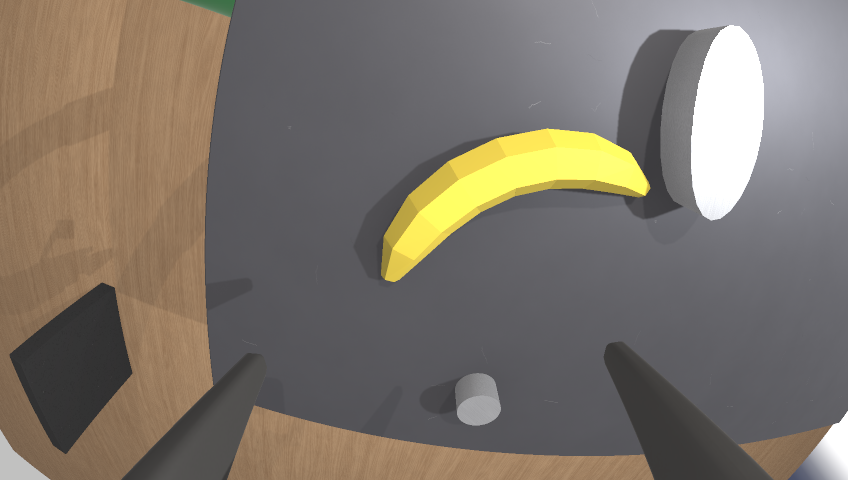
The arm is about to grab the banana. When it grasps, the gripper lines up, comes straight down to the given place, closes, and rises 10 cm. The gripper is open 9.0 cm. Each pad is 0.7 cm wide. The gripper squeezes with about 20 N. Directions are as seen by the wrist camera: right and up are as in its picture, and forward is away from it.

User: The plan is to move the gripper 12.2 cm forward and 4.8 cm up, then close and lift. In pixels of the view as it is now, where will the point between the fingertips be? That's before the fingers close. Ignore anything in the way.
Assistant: (428, 210)

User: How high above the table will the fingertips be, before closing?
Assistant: 0.6 cm

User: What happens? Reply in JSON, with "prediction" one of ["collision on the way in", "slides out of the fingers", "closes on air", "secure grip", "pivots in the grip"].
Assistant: {"prediction": "secure grip"}

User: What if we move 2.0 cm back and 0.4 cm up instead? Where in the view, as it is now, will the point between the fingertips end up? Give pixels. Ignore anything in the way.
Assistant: (438, 377)

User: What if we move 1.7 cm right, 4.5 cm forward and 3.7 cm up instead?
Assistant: (479, 223)

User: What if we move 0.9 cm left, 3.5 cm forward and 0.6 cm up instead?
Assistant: (406, 314)

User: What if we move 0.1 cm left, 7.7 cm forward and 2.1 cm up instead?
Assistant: (427, 263)
